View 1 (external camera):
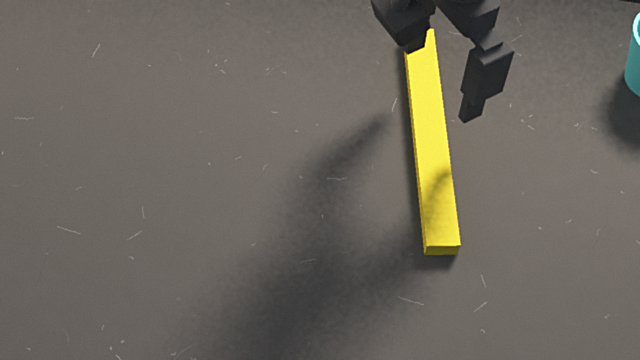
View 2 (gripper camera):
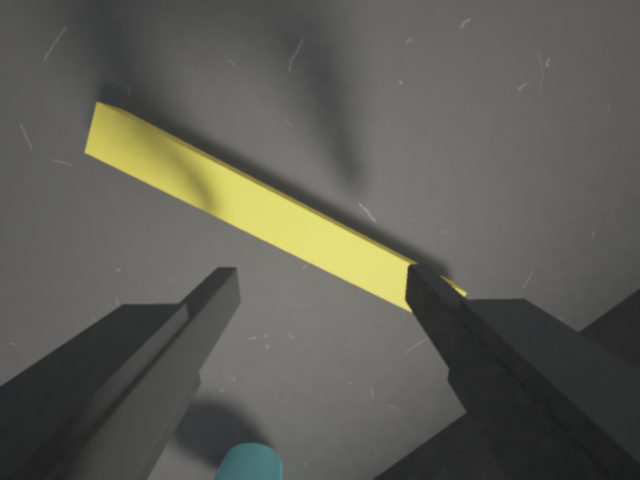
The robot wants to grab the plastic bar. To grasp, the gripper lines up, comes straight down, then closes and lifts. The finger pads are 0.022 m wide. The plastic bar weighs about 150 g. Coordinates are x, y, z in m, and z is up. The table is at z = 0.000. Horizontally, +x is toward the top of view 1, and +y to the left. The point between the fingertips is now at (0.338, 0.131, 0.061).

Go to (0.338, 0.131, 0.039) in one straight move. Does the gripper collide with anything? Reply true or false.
false
